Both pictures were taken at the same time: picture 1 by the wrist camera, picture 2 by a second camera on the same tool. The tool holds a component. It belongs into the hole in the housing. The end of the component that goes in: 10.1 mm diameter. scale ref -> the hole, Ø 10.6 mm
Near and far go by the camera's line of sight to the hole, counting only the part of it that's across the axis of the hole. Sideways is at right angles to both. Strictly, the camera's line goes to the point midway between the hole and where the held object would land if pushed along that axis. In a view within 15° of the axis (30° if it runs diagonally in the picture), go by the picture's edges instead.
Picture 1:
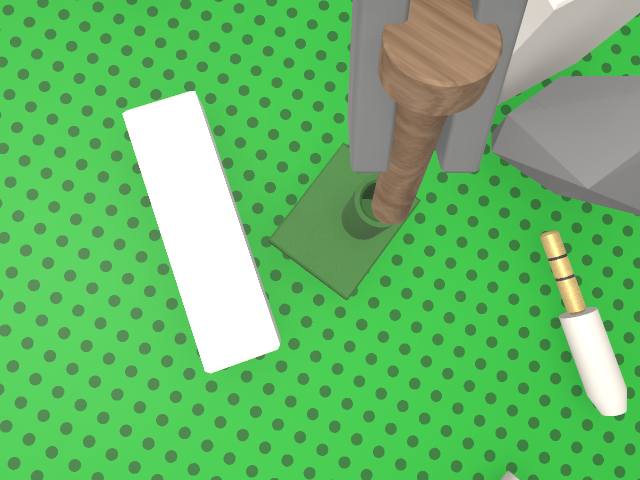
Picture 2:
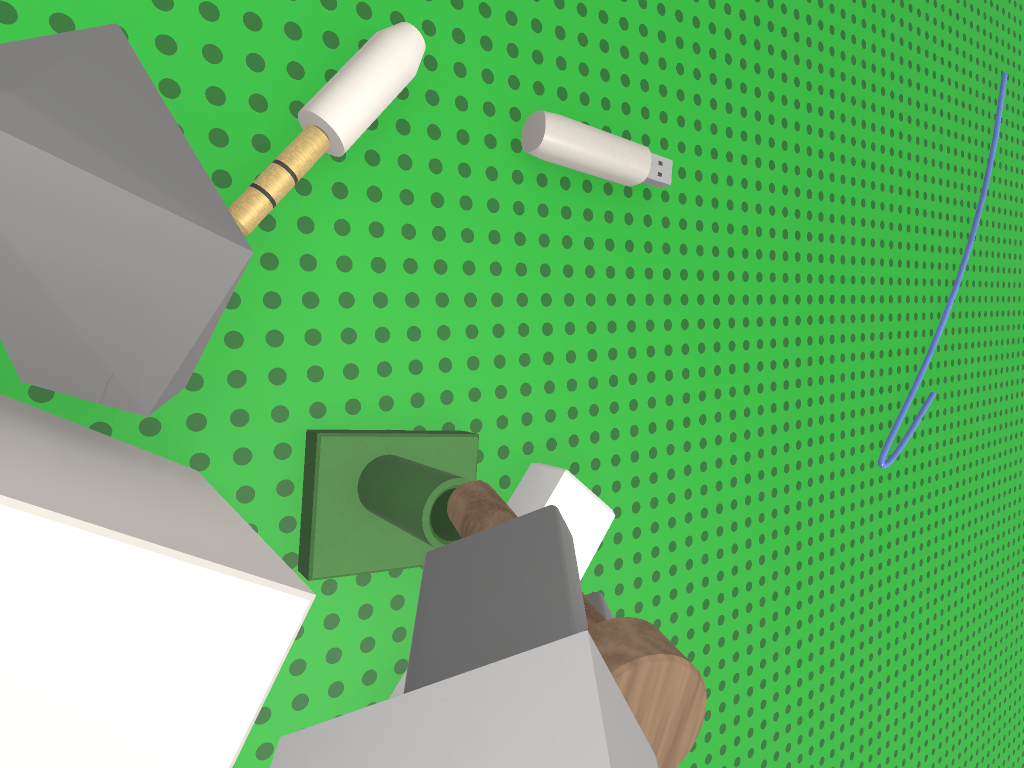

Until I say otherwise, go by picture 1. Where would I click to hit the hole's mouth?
(381, 200)
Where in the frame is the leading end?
(390, 207)
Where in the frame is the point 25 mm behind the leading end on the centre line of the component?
(406, 156)
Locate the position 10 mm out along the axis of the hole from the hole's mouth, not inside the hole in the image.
(388, 193)
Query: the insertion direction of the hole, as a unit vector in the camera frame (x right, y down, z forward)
[-0.06, 0.10, 0.99]
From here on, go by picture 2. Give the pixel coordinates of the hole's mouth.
(456, 515)
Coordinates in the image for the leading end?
(472, 504)
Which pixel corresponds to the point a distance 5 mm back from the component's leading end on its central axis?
(480, 516)
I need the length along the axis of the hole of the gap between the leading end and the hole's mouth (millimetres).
4.1
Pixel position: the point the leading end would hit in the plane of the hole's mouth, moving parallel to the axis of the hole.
(461, 500)
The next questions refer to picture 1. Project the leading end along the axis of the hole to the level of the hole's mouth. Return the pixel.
(387, 209)
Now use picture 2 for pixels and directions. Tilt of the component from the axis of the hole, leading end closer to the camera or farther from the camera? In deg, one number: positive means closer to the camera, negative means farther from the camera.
-5.7
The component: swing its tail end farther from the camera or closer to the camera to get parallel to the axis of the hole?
Farther
